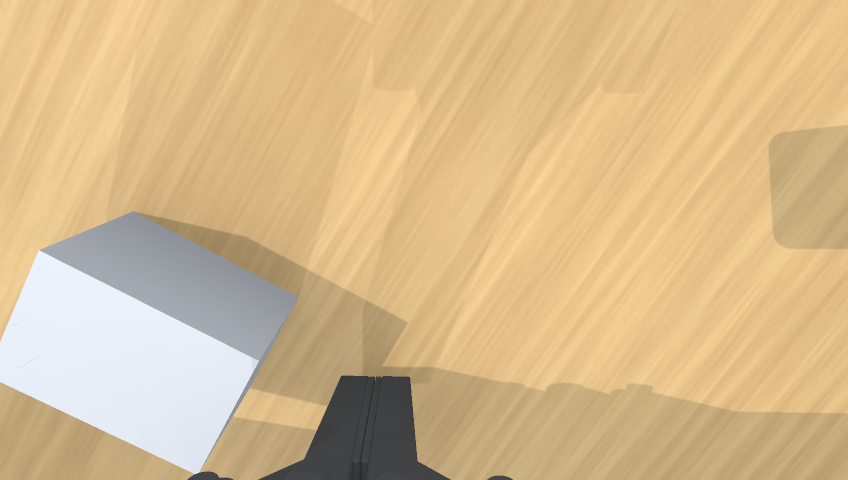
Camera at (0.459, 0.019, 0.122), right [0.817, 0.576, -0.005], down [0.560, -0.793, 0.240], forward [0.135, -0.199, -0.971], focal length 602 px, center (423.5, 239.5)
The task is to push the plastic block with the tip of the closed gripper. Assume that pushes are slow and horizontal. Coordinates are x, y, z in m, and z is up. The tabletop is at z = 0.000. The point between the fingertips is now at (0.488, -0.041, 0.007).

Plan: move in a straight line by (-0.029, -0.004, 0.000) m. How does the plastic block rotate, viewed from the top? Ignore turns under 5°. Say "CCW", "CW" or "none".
none
